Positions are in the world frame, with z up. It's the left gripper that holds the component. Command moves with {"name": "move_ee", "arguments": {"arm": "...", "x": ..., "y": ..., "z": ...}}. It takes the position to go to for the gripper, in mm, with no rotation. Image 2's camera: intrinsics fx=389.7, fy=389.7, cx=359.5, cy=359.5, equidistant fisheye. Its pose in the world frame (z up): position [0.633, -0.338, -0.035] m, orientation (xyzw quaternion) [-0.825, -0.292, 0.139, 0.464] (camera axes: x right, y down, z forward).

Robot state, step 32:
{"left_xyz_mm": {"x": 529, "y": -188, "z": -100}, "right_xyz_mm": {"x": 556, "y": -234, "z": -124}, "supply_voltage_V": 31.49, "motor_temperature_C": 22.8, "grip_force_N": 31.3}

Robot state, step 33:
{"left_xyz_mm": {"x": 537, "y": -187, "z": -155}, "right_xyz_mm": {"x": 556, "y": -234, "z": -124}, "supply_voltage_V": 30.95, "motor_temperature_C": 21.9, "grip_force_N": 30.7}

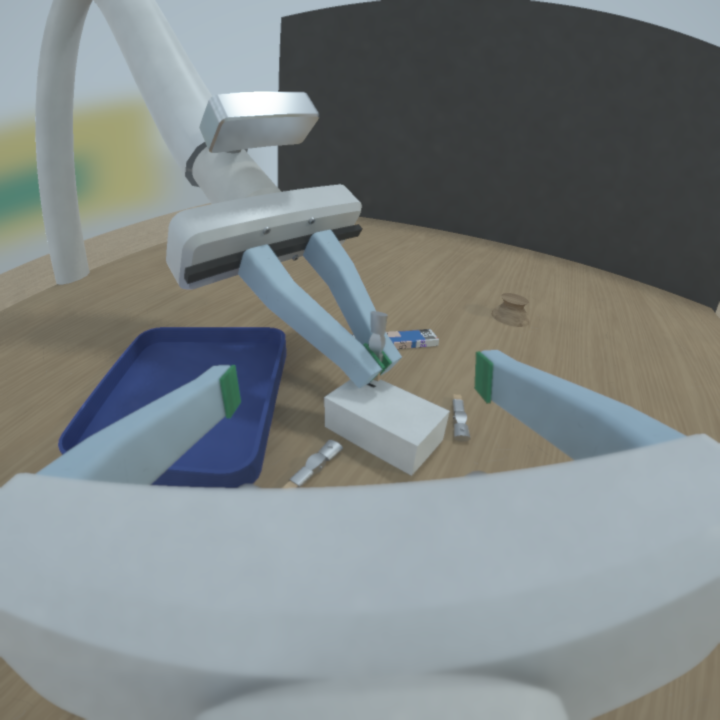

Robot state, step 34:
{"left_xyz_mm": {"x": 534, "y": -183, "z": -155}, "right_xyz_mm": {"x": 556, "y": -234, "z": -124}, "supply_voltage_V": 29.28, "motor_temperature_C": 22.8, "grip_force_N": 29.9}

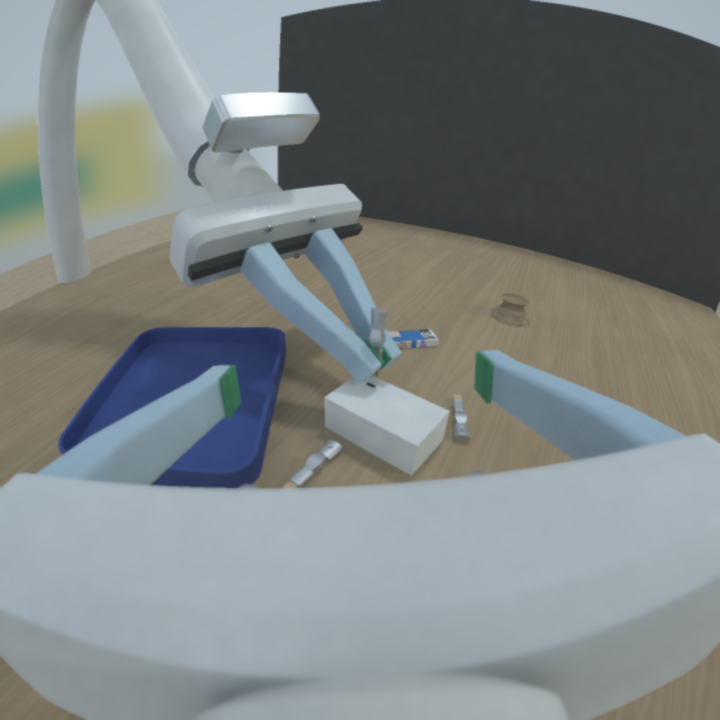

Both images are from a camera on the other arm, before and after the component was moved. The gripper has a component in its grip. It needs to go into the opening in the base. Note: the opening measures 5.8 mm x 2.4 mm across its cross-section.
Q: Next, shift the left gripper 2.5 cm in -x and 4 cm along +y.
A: {"name": "move_ee", "arguments": {"arm": "left", "x": 509, "y": -143, "z": -155}}

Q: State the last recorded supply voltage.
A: 29.28 V
